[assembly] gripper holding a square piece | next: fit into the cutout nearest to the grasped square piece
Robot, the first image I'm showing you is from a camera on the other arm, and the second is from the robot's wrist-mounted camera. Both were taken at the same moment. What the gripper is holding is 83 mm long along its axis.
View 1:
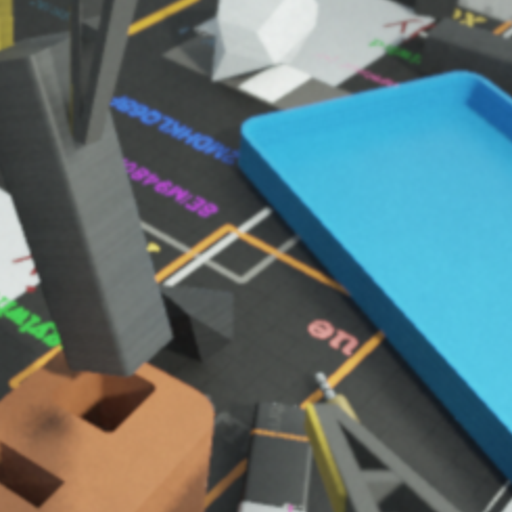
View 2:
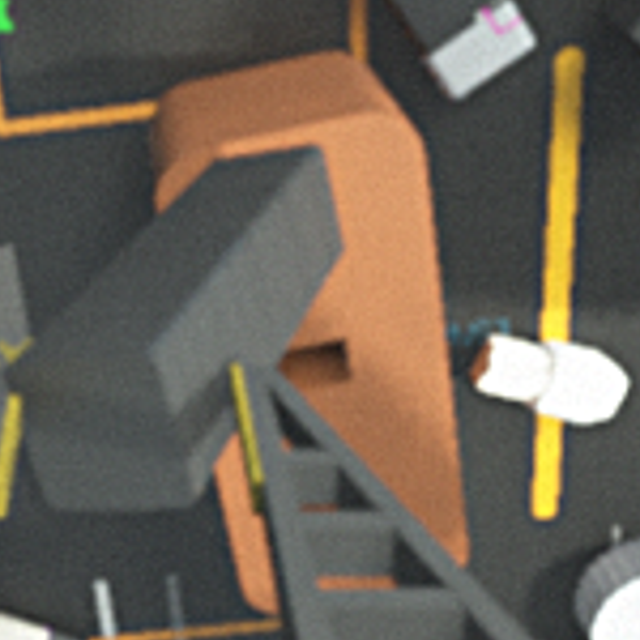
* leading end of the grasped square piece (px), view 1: [120, 352]
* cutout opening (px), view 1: [103, 392]
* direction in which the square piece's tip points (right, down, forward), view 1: [0.26, 0.84, 0.48]
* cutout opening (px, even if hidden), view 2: [266, 216]
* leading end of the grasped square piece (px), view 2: [276, 207]
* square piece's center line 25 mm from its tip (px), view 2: [235, 260]
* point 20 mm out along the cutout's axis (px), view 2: [280, 257]
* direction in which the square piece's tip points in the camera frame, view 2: [0.38, -0.45, 0.81]
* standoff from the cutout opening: 12 mm
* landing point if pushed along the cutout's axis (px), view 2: [268, 185]
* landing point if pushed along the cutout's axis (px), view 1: [120, 381]
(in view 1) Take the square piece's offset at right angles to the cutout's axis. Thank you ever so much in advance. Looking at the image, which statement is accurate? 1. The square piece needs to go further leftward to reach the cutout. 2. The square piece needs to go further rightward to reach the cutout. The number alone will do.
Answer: 1
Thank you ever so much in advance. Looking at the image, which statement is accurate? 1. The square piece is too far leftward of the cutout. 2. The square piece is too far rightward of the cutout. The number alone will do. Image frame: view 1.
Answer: 2
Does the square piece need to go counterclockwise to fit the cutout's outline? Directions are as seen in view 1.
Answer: No
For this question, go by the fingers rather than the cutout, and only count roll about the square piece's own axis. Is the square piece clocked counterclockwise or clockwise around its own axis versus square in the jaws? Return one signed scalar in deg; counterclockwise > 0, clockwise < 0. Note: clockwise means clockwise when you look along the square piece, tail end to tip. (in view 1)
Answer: 16.6
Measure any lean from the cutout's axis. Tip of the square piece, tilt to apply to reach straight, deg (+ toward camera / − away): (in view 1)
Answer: -18.2°
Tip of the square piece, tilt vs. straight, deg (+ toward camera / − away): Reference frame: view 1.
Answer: 18.2°
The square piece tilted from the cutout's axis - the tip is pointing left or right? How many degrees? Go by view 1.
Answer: 14.8° right
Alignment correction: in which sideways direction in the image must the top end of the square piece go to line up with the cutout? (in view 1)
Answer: Right
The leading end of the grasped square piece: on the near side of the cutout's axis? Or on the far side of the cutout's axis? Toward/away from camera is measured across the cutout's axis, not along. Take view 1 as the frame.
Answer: far side
